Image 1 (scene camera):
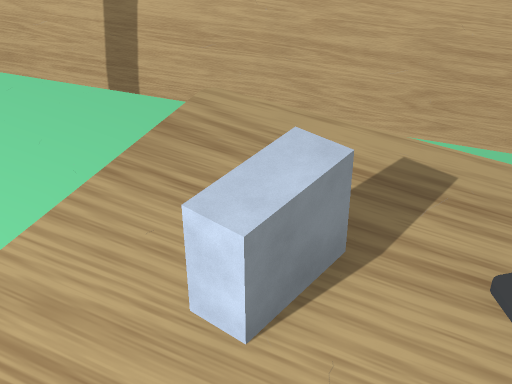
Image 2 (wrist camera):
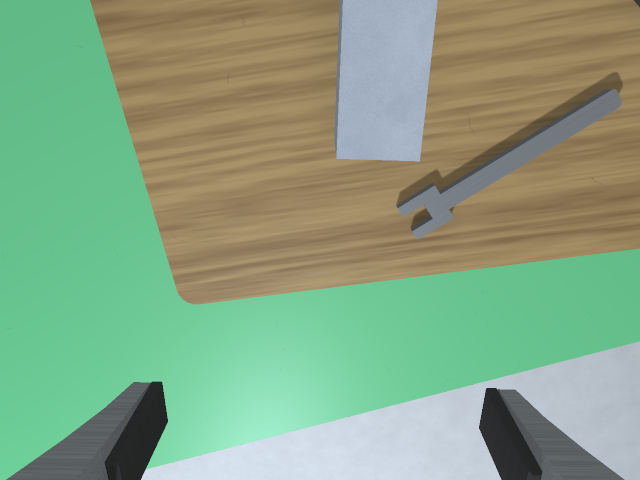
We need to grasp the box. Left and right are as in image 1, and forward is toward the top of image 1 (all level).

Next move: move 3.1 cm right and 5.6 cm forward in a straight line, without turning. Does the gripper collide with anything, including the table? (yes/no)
no
